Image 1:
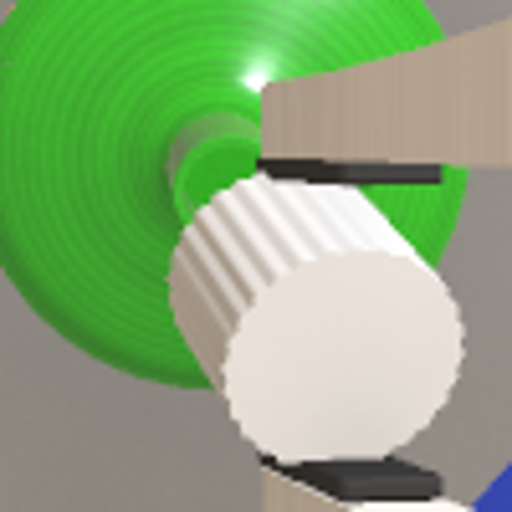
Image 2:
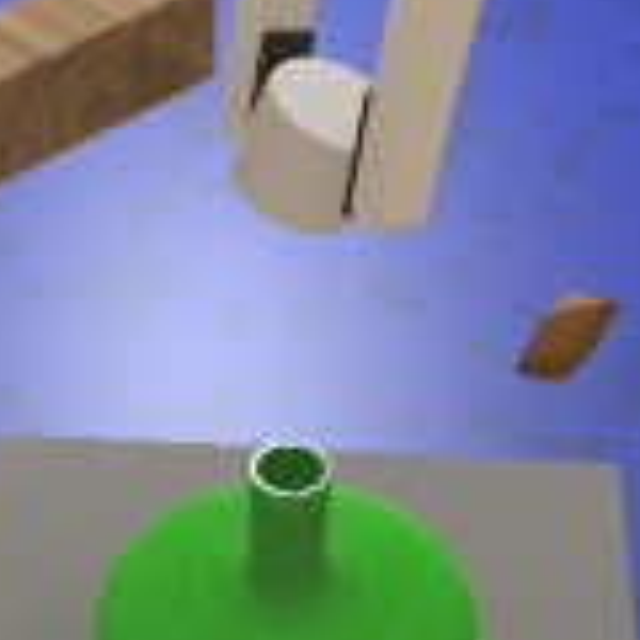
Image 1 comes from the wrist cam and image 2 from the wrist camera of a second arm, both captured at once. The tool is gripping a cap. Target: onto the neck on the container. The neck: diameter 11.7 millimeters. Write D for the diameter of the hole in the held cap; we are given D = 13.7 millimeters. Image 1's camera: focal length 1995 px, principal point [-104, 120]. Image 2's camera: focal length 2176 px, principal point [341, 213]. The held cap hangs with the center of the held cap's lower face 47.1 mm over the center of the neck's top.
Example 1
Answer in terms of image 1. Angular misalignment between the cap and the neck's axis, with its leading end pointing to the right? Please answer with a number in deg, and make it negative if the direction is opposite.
-14
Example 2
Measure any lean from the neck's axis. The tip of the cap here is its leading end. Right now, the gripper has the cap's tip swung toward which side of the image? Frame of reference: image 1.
Left
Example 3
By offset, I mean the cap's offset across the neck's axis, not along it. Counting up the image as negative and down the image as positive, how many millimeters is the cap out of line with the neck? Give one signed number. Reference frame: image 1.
-2.1 mm
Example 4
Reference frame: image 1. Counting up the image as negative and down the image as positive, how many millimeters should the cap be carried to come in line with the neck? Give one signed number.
+2.1 mm
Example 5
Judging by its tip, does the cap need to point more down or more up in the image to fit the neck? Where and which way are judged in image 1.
down
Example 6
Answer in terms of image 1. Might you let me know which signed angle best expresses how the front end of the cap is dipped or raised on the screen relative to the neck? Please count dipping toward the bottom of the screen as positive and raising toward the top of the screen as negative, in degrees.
-14°
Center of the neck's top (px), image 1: [231, 194]
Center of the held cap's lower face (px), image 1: [278, 272]
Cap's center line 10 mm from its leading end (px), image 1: [322, 332]
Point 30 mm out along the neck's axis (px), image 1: [251, 254]
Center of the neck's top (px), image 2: [290, 468]
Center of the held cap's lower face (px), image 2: [294, 187]
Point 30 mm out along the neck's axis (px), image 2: [295, 302]
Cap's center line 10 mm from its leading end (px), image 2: [322, 129]
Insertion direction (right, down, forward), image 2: [-0.04, 0.80, 0.60]
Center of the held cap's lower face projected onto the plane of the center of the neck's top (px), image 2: [286, 457]
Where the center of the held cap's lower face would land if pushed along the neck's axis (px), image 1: [240, 173]
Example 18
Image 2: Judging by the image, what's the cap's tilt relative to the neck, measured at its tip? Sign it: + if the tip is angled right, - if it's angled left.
-20°
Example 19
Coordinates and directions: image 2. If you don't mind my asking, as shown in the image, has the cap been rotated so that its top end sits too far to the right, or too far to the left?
Its top end sits 20° too far to the right.
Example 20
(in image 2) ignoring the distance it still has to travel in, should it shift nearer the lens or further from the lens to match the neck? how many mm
nearer the lens, 2.2 mm
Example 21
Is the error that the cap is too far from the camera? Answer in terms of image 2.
Yes
